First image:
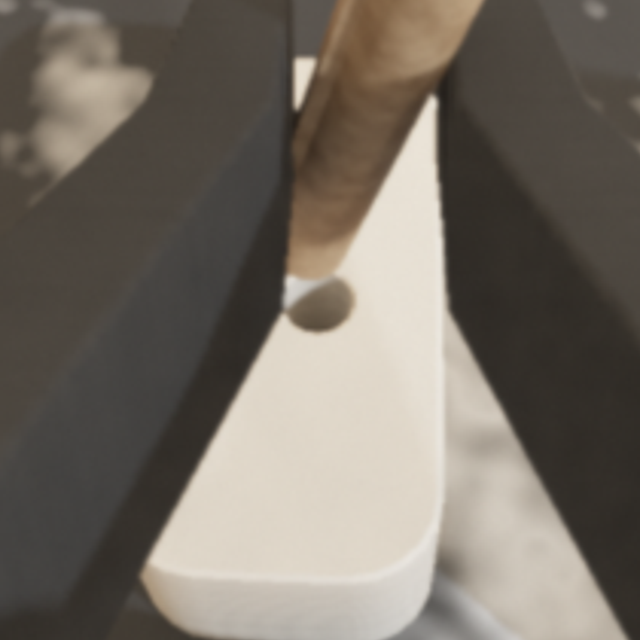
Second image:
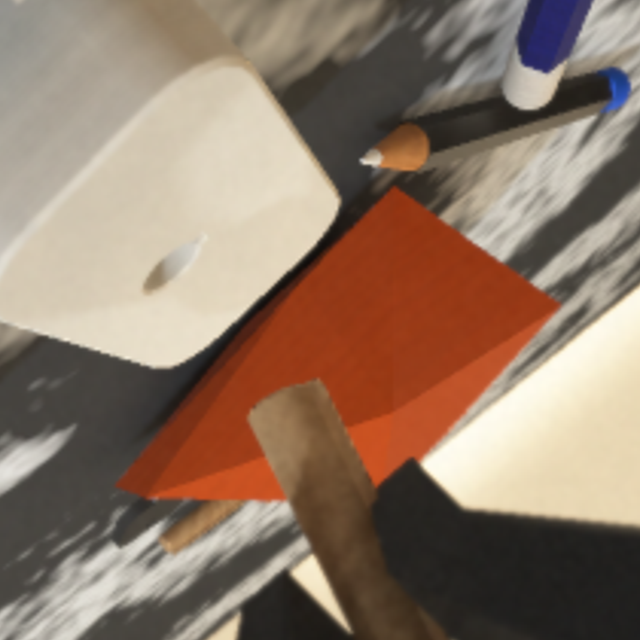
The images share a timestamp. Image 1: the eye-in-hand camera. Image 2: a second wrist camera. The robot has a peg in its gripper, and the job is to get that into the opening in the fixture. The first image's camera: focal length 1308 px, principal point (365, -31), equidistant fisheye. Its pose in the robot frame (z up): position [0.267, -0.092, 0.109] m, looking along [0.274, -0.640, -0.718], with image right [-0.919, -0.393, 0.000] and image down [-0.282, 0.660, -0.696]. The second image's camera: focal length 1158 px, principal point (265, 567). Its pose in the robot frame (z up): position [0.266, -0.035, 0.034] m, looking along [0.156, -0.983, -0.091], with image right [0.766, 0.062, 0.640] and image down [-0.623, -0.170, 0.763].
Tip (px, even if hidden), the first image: (306, 245)
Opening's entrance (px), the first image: (317, 300)
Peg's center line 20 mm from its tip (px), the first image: (355, 137)
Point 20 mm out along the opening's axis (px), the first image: (310, 189)
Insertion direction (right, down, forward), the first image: [0.00, 0.70, 0.72]
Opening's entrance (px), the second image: (171, 268)
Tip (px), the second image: (278, 400)
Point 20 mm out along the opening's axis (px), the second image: (293, 411)
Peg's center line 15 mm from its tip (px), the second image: (343, 534)
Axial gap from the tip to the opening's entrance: 0.0192 m
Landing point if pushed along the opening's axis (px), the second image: (156, 258)
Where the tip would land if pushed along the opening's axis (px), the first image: (313, 346)
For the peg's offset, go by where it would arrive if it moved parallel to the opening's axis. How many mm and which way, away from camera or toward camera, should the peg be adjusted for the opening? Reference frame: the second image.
5.3 mm away from the camera.
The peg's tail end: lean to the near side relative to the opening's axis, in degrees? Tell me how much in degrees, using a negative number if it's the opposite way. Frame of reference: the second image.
6
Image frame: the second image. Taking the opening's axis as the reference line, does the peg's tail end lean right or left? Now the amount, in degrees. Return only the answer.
Left, 14°
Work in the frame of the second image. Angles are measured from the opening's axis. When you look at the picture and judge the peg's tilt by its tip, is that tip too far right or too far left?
The tip is too far right.
